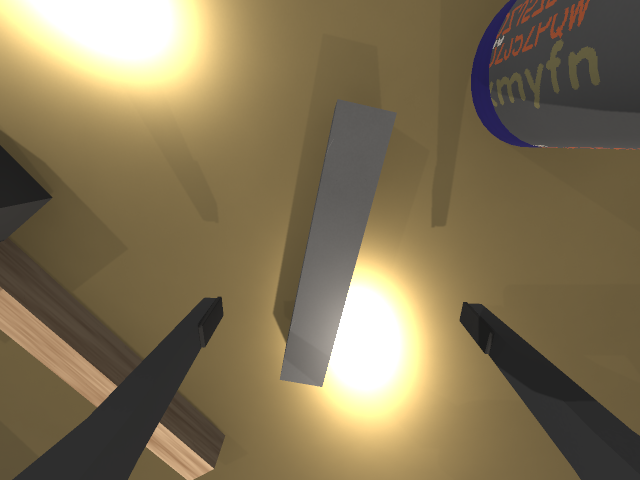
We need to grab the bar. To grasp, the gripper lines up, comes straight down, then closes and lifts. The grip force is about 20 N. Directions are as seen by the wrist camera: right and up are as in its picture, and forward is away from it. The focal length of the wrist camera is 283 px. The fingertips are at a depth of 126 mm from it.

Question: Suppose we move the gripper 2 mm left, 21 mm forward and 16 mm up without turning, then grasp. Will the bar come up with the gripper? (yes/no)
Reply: yes

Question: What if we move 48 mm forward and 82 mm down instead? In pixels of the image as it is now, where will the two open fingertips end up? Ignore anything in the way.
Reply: (249, 420) and (421, 424)

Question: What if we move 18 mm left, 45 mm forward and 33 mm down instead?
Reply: (218, 342) and (393, 346)

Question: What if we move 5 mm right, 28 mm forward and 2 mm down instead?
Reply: (250, 297) and (444, 301)

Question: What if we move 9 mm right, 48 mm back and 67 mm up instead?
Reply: (196, 103) and (578, 110)
